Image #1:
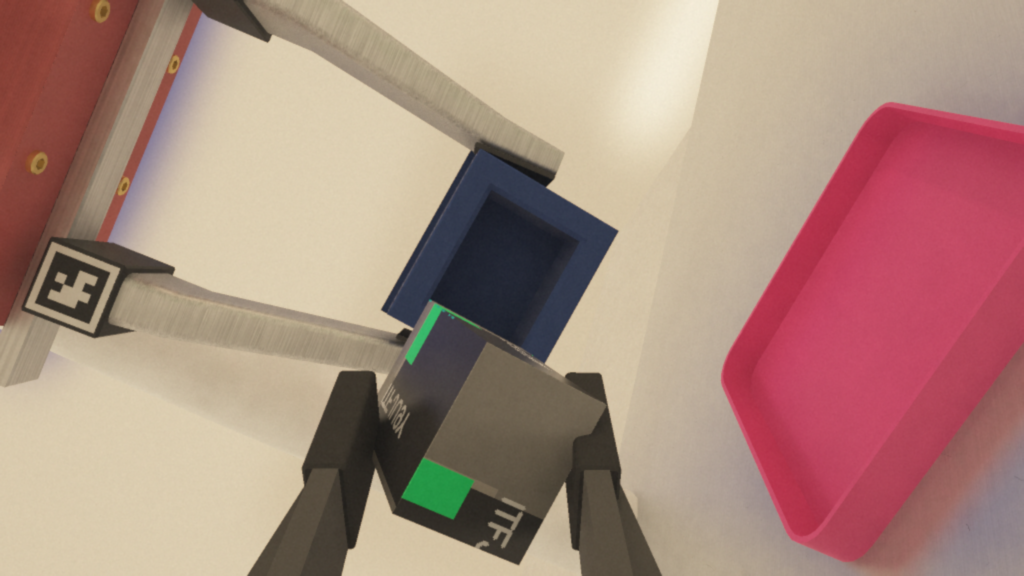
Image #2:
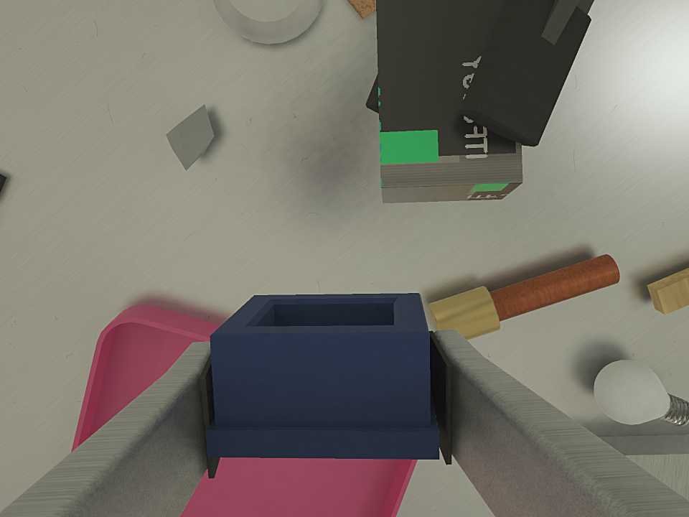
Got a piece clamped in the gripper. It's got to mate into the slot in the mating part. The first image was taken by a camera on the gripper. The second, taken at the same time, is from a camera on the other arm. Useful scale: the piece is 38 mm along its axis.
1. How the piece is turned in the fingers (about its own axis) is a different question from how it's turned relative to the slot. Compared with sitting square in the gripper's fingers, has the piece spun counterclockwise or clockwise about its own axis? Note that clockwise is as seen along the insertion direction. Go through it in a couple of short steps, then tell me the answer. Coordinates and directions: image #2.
Across its leading end, its midline runs from (381, 196) to (511, 192)
Square in the fingers, that would run from (390, 191) to (496, 197)
So it's rolled about 30° clockwise
Final answer: Clockwise
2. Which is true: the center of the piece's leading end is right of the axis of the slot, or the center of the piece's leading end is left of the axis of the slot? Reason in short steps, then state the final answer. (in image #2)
Leading end at (446, 194), slot at (328, 310)
Gap along the axis ≈ 24.5 mm
Pushed straight in, it lands at (446, 312)
Its miss has a component of 118.4 px right
Scale that way ≈ 4.74 px/mm
Offset = 118.4 / 4.74 = 25.0 mm
Final answer: Right
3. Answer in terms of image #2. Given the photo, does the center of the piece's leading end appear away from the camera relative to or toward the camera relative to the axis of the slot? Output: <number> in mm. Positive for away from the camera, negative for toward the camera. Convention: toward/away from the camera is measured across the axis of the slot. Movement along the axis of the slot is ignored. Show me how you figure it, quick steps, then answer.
Leading end at (446, 194), slot at (328, 310)
Gap along the axis ≈ 24.5 mm
Pushed straight in, it lands at (446, 312)
Its miss has a component of 3.6 px toward the camera
Scale that way ≈ 1.12 px/mm
Offset = 3.6 / 1.12 = 3.2 mm
Final answer: -3.2
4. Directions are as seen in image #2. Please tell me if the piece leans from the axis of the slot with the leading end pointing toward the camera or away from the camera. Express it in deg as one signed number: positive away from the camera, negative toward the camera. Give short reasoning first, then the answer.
If it were straight, the piece would be seen about 88° from end-on
It's seen about 99° from end-on
Its tail end leans 99 - 88 = 11° away from the camera, so its leading end points toward the camera
Final answer: -11
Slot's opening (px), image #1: (505, 271)
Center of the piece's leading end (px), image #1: (443, 385)
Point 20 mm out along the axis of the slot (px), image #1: (519, 274)
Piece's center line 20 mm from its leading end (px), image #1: (470, 418)
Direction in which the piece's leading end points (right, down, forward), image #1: [-0.31, -0.15, 0.94]
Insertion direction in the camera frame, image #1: [-0.14, -0.06, 0.99]
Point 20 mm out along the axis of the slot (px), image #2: (324, 218)
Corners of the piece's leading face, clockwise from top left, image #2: (380, 188), (523, 183), (502, 199), (382, 203)
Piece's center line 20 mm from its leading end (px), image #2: (443, 96)
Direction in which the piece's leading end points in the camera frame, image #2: [0.02, 1.00, -0.05]
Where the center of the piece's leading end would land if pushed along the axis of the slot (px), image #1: (437, 365)
